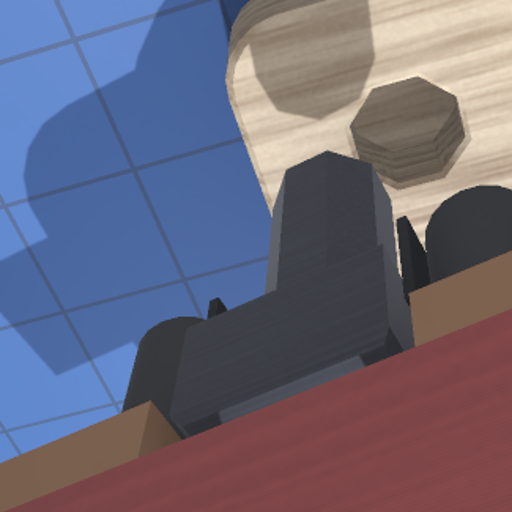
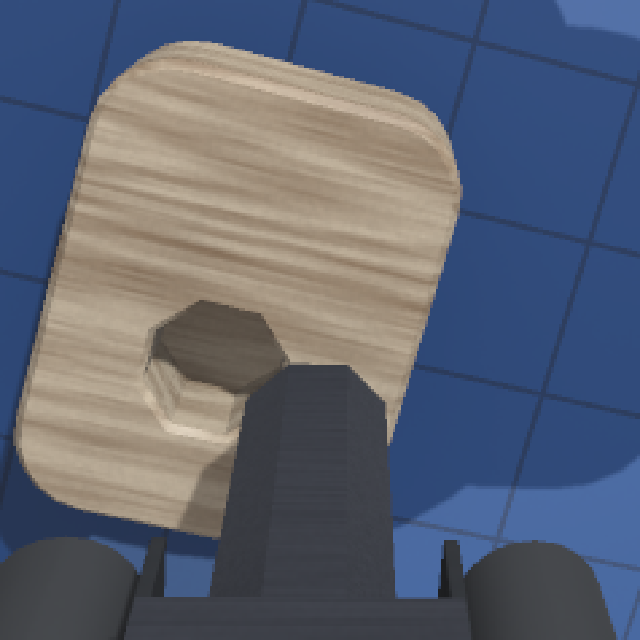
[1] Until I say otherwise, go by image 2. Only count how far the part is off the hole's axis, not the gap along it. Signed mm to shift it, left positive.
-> 12 mm
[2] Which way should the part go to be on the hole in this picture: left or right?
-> left
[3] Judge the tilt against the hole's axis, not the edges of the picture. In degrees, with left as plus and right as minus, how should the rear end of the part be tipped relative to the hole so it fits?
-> +2°
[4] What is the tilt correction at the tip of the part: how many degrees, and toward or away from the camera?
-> 2° away from the camera
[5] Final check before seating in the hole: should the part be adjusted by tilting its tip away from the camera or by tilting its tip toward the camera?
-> It should be adjusted by tilting its tip 2° away from the camera.
